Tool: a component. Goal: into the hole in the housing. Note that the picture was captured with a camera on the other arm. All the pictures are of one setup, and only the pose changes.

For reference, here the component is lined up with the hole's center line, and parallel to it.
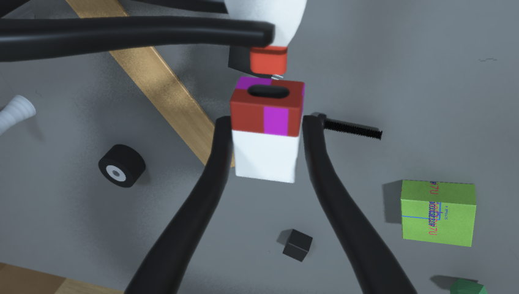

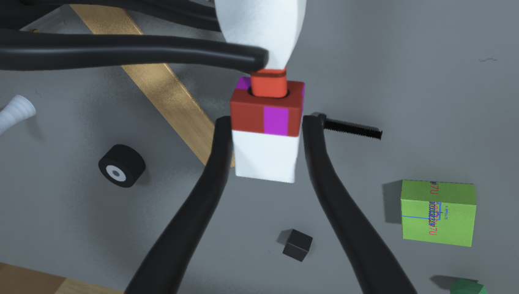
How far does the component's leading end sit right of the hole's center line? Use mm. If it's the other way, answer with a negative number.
0

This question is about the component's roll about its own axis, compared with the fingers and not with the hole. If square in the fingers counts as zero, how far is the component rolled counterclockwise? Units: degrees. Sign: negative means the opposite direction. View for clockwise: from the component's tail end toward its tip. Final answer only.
3

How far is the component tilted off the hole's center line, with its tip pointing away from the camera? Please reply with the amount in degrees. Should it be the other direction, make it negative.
-5

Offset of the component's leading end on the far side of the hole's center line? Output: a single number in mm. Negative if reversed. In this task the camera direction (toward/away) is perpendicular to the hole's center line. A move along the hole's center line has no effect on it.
-2

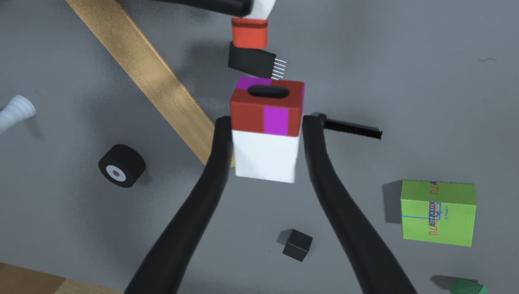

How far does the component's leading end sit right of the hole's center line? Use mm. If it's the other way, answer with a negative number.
-5

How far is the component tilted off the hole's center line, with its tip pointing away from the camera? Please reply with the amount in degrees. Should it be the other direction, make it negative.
0

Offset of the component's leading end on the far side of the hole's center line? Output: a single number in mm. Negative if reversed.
9
